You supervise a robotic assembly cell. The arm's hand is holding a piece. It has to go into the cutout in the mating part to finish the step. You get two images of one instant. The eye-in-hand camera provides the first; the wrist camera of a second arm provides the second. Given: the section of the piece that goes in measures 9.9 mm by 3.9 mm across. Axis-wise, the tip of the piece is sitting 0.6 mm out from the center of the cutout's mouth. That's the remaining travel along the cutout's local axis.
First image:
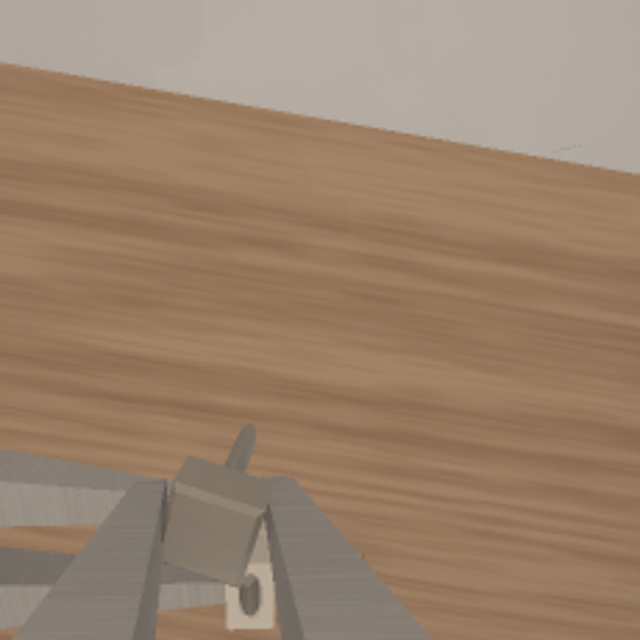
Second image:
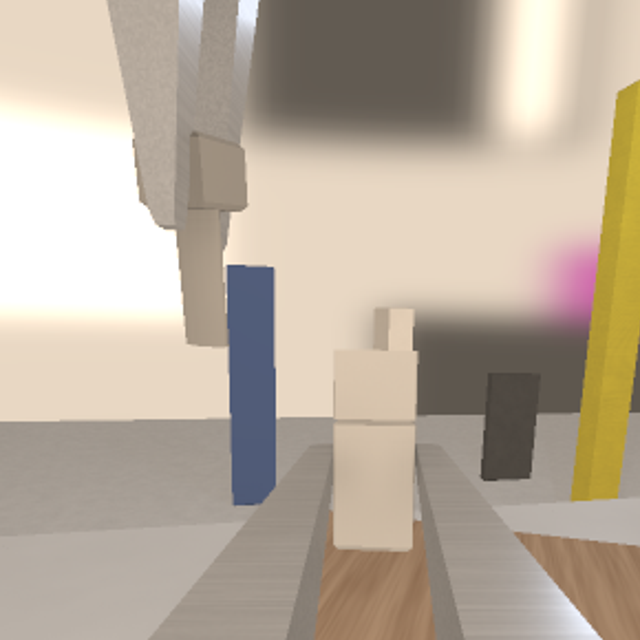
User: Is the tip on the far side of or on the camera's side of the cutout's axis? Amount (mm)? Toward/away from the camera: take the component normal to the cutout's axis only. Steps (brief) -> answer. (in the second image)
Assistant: The second image: tip at [207, 344], cutout at [377, 350]
The first image: tip at [244, 446], cutout at [250, 597]
Let g be the gap along the axis, d the offset away from the second image's camera, and s the offset to the right in the second image
s ≈ -34.1 mm
In the second image it looks 0.6 mm out along the axis: 1.0 g - 0.02 d = 0.6
In the first image it looks 1.9 mm across the axis (right is positive): 0.99 d + 0.13 s = 1.9
Solving: g = 0.7 mm, d = 6.4 mm
=> 6.4 mm to the far side
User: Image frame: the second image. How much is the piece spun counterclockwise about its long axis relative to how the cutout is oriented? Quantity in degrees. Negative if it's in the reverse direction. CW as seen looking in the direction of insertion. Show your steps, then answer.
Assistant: Across its tip, its midline runs from [187, 342] to [227, 346]
Matched to the cutout, that would run from [184, 344] to [230, 345]
So it's rolled about 16° clockwise
=> -16
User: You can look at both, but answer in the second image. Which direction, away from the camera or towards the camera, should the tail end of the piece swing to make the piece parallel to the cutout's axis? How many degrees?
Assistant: 11° away
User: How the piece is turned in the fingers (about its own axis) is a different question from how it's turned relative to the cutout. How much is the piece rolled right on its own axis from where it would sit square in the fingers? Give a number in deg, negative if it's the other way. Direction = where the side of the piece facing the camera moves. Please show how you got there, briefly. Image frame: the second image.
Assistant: Across its tip, its midline runs from [187, 342] to [227, 346]
Square in the fingers, that would run from [184, 344] to [230, 345]
So it's rolled about 16° left
=> -16
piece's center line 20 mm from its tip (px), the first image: [226, 489]
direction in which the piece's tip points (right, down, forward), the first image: [0.18, -0.40, 0.90]
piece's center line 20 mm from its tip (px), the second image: [198, 240]
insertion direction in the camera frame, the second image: [-0.02, 0.99, 0.15]
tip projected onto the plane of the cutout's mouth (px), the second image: [207, 347]
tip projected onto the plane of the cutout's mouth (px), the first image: [244, 445]
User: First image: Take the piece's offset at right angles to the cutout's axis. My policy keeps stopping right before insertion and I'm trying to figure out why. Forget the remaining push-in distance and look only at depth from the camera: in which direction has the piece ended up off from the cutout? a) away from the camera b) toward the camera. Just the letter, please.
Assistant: b
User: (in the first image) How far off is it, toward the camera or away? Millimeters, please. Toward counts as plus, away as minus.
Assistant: +34.6 mm
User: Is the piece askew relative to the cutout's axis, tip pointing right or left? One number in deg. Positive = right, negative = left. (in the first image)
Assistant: +11
